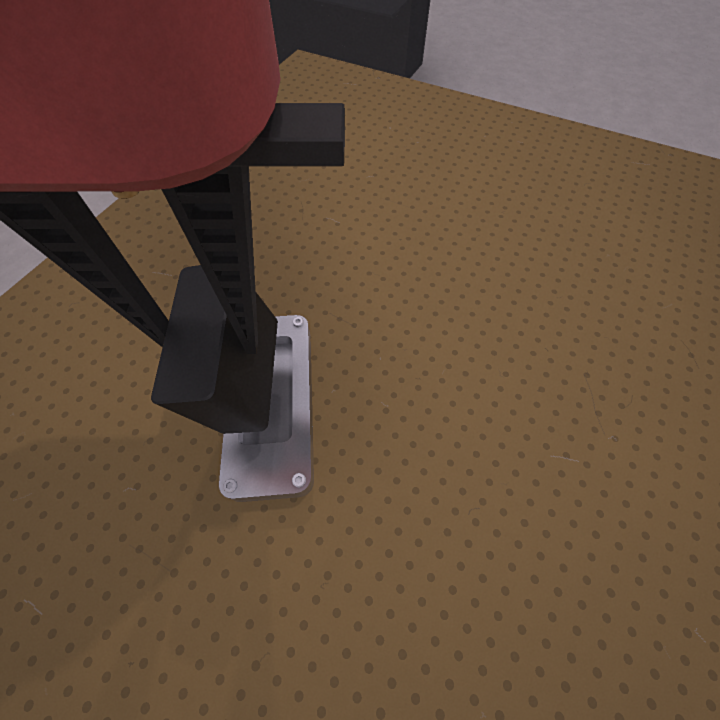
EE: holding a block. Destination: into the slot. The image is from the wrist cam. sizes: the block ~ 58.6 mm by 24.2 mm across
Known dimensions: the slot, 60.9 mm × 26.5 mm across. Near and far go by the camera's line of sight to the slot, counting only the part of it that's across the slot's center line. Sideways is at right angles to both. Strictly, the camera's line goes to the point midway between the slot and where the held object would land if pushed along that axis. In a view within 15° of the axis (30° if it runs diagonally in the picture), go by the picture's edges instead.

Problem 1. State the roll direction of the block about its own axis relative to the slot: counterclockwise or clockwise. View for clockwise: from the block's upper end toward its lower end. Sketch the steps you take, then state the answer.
Across its lower end, its midline runs from [243, 431] to [256, 320]
Matched to the slot, that would run from [247, 431] to [252, 321]
So it's rolled about 4° clockwise
Final answer: Clockwise
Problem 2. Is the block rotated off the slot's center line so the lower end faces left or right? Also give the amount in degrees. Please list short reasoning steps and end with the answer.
Lower end at [250, 372]
30 mm back along its center line: [216, 344]
If it were straight, that would be at [231, 340]
The difference has a component of 14.9 px left
At about 2.55 px/mm, that's 14.9 / 2.55 = 5.8 mm
Its upper end leans asin(5.8 / 30) = 11° that way, so its lower end points right
Final answer: Right, 11°
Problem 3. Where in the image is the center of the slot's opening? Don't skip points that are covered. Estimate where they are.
[267, 386]
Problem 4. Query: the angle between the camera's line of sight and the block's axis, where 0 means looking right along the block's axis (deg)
35°
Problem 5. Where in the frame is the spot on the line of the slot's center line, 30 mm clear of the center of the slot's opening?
[252, 359]
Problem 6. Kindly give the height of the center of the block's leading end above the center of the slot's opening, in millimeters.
18.4 mm
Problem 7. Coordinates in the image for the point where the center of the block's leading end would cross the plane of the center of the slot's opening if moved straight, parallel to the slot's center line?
[259, 388]
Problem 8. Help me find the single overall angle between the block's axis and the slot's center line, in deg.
12°
